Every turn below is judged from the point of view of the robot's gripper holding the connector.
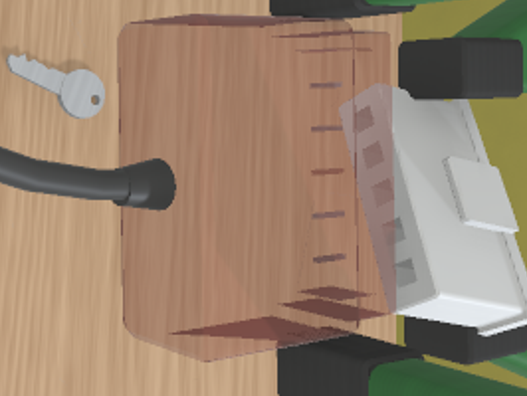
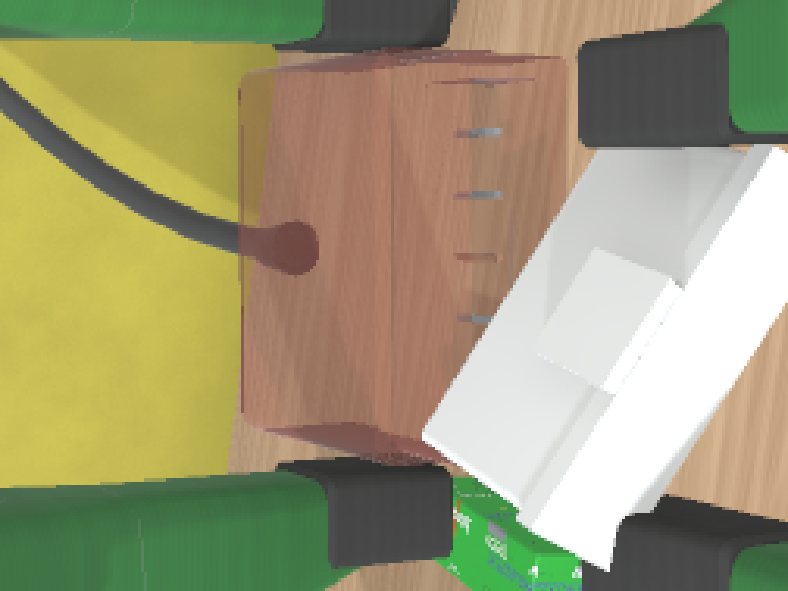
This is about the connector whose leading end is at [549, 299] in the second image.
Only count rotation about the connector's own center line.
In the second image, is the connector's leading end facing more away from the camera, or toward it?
away
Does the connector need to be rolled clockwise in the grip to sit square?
no
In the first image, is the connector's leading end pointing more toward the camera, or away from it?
toward
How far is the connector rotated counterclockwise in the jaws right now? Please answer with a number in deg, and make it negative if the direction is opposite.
-28
